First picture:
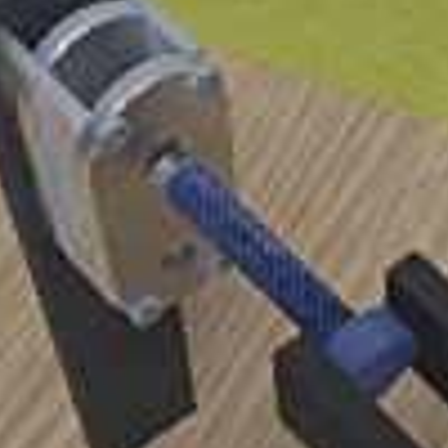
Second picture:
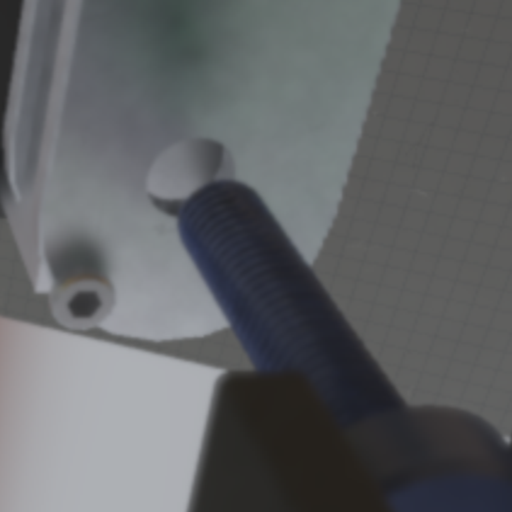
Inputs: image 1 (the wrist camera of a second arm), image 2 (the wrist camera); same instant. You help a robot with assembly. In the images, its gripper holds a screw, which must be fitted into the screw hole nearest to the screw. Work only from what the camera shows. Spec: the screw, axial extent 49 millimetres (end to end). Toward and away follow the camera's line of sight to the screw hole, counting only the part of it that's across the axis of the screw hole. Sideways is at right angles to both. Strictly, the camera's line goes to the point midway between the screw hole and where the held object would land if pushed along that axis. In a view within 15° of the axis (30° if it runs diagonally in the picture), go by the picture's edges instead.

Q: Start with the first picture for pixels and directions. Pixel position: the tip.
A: (183, 181)
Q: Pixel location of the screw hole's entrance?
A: (167, 160)
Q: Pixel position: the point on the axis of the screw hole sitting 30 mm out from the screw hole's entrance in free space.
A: (281, 271)
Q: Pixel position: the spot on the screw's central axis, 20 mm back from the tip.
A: (259, 255)
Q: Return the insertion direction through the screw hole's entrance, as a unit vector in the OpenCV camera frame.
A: [-0.63, -0.66, 0.41]
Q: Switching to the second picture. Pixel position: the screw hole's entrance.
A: (190, 178)
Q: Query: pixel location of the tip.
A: (218, 215)
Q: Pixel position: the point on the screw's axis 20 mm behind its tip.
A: (290, 328)
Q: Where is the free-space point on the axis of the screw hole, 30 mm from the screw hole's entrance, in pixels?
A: (296, 344)
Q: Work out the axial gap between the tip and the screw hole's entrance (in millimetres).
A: 6.0
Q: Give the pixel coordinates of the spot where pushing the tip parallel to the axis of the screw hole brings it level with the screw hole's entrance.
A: (199, 187)
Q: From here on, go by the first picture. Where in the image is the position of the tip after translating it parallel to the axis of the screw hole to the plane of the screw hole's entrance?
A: (161, 160)
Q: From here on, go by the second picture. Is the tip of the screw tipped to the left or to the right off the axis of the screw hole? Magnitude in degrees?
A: 0.0 degrees
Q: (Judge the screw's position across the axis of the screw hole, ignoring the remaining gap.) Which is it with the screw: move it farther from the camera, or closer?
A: Move it closer to the camera, 1.4 mm.
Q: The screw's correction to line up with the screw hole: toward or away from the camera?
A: Toward
